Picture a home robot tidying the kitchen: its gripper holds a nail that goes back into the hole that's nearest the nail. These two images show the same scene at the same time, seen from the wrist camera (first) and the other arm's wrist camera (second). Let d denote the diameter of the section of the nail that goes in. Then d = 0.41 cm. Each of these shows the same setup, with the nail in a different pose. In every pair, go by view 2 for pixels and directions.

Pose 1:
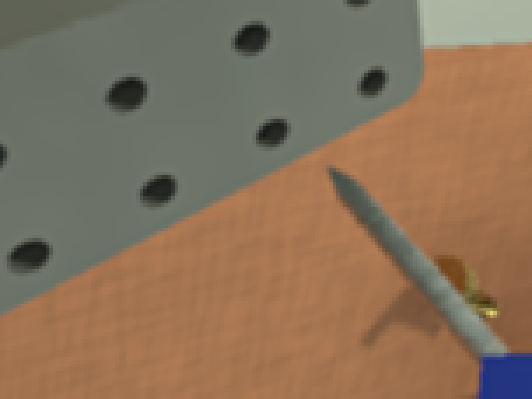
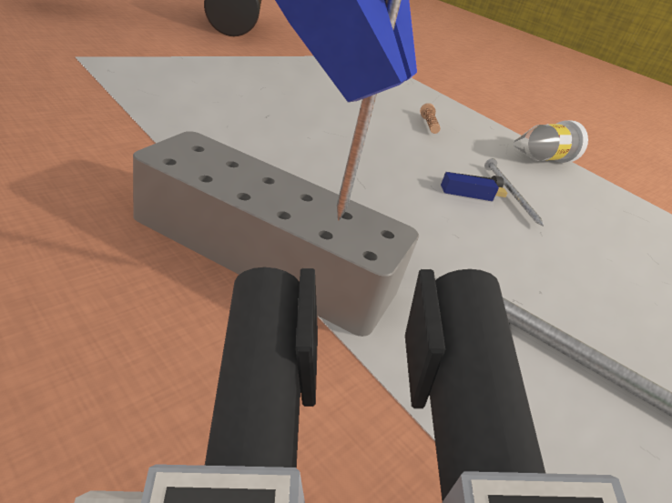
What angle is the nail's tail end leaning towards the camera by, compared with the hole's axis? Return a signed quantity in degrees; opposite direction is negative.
-1

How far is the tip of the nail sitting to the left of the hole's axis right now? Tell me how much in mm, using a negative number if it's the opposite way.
-3

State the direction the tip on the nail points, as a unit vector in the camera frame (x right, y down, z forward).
[-0.18, 0.81, 0.56]

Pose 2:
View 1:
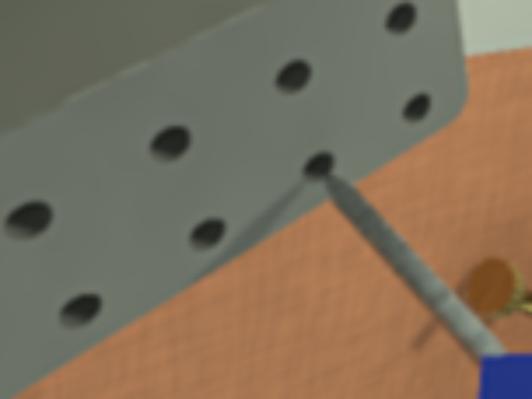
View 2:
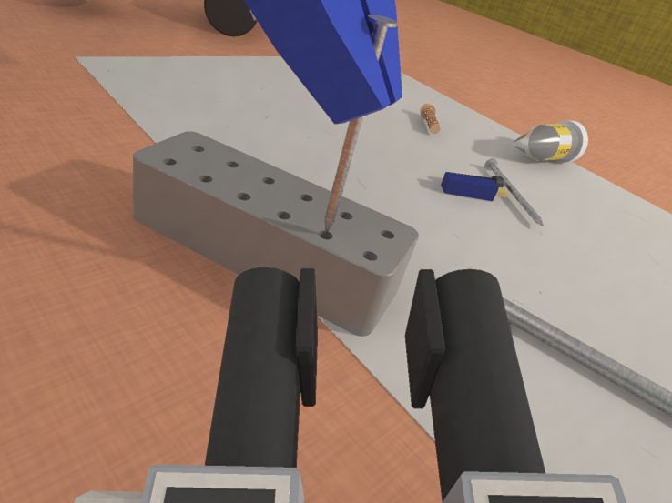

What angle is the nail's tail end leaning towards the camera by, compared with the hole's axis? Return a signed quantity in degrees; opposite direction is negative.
0

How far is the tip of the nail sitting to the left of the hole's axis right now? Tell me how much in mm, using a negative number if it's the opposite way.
0

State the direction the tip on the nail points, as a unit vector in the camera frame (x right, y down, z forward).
[-0.20, 0.80, 0.57]
